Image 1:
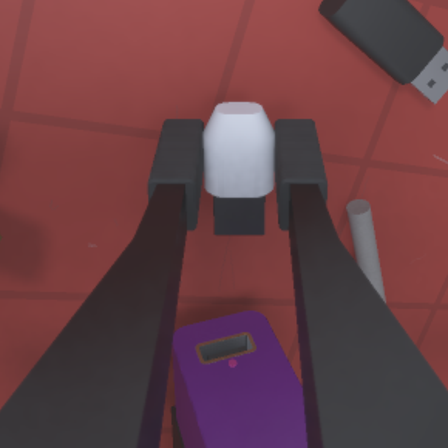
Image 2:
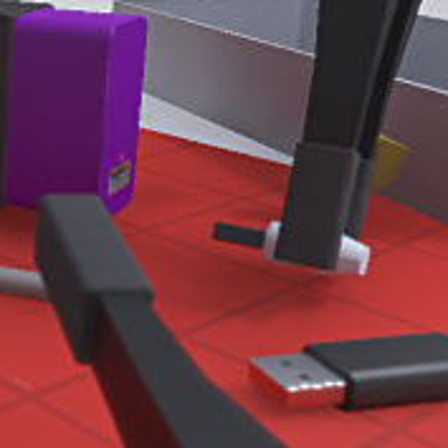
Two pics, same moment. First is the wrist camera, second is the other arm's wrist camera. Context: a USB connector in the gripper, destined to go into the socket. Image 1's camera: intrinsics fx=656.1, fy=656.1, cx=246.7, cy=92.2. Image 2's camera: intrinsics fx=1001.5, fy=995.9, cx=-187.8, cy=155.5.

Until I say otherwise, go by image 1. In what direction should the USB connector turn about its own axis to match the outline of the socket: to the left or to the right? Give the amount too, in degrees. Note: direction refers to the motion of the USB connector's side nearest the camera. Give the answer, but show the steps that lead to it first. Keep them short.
Across its tip, its midline runs from (214, 230) to (264, 230)
Matched to the socket, that would run from (215, 235) to (263, 225)
So it's rolled about 19° to the left
=> right, 19 degrees
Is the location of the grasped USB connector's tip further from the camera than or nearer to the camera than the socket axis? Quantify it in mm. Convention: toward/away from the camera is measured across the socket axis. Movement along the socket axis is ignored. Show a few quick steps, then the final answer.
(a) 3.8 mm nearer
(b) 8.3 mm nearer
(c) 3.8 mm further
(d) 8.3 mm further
Image 1: tip at (239, 230), socket at (225, 347)
Image 2: tip at (219, 231), socket at (119, 177)
Let g be the gap along the axis, d the offset away from image 1's camera, and s the offset to the right in image 1
s ≈ 3.6 mm
In image 1 it looks 26.0 mm out along the axis: 0.71 g + 0.71 d - 0.01 s = 26.0
In image 2 it looks 8.4 mm across the axis (down is positive): 1.0 d + 0.02 s = 8.4
Solving: g = 28.3 mm, d = 8.3 mm
=> d
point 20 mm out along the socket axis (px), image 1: (224, 282)
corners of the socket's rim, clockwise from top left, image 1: (198, 346), (246, 334), (253, 348), (203, 361)
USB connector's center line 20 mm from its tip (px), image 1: (239, 156)
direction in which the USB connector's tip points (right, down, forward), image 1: [0.00, 0.92, 0.40]
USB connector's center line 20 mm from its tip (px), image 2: (306, 249)
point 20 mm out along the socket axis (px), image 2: (195, 191)
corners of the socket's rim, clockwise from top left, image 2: (110, 174), (128, 163), (127, 180), (109, 192)
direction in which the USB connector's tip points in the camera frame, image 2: [-0.79, -0.17, 0.60]
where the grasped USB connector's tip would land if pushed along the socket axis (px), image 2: (108, 207)
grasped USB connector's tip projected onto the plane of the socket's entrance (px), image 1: (240, 322)
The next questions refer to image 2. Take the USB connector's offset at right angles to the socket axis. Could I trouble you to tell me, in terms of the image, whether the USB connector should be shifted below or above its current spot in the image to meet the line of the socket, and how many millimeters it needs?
Above, 8.5 mm
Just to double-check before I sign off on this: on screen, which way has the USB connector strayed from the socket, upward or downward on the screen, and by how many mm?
Downward, 8.5 mm
